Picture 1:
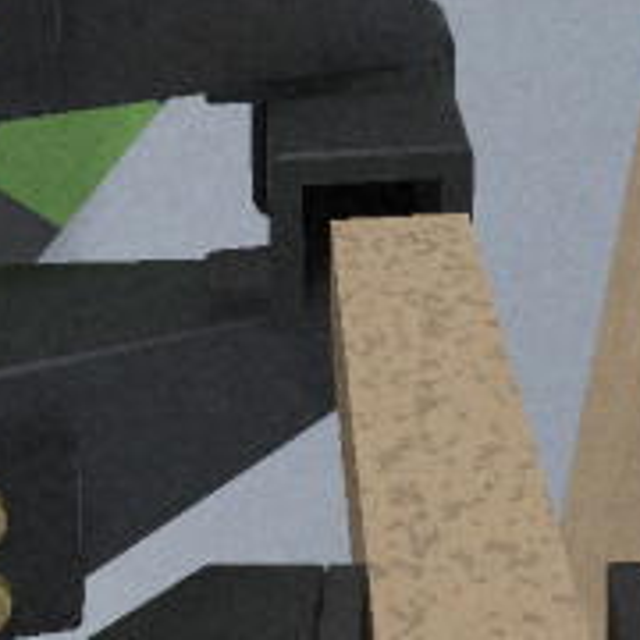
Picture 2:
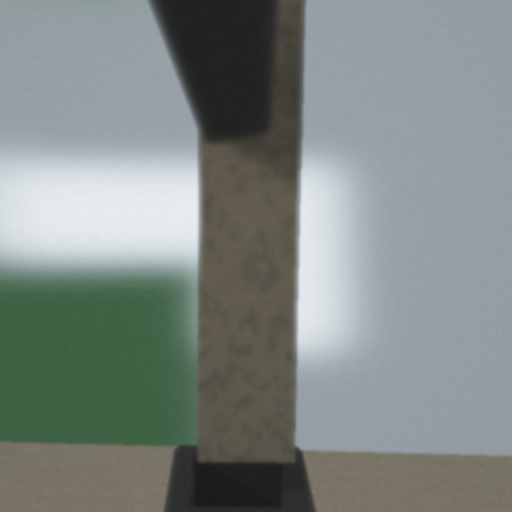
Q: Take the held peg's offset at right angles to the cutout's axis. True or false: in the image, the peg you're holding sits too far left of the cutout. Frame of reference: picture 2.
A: False

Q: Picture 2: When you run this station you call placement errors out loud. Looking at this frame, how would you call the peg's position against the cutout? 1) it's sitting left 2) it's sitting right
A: 2

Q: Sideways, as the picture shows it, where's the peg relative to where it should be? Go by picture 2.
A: Too far right

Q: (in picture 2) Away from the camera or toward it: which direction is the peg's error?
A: Away from the camera.

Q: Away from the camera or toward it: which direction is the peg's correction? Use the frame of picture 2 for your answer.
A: Toward the camera.
